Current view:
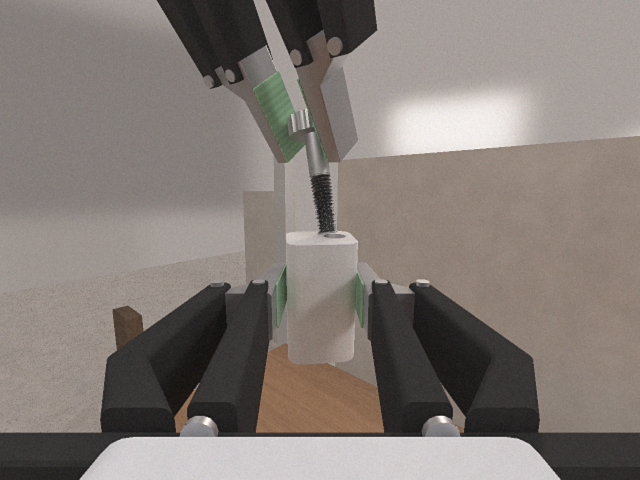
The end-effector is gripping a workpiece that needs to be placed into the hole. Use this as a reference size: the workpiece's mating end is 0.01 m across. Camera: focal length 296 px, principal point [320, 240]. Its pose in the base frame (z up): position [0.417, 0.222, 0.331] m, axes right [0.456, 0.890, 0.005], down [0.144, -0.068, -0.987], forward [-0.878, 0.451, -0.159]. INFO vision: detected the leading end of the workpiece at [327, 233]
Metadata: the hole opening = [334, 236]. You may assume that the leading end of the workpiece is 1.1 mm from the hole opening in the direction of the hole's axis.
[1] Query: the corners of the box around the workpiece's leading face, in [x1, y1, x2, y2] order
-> [317, 231, 337, 234]

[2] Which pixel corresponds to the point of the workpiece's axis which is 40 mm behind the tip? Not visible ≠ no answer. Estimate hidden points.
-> [316, 147]

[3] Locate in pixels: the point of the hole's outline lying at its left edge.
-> [323, 235]

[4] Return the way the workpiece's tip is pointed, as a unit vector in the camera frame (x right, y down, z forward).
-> [0.13, 0.99, 0.06]

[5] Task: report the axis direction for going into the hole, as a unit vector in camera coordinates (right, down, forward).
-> [-0.01, 0.97, 0.23]

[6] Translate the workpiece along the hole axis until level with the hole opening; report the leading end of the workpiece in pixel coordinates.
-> [327, 235]

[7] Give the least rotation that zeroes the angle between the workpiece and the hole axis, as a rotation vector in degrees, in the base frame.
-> [-3, 12, 1]

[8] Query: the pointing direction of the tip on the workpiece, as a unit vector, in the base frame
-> [0.15, 0.08, -0.99]

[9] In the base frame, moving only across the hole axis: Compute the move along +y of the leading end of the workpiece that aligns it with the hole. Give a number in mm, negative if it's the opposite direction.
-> 3

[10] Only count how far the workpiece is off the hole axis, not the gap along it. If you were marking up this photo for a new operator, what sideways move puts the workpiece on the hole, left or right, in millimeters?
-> Right, 3 mm

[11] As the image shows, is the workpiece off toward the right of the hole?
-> No

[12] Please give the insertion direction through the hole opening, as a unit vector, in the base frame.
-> [-0.07, 0.03, -1.00]

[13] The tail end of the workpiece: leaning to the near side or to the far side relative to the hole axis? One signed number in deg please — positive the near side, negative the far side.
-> -10

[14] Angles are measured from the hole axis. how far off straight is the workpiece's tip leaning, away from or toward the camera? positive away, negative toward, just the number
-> -10°

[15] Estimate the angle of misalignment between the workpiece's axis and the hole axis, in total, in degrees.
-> 13°
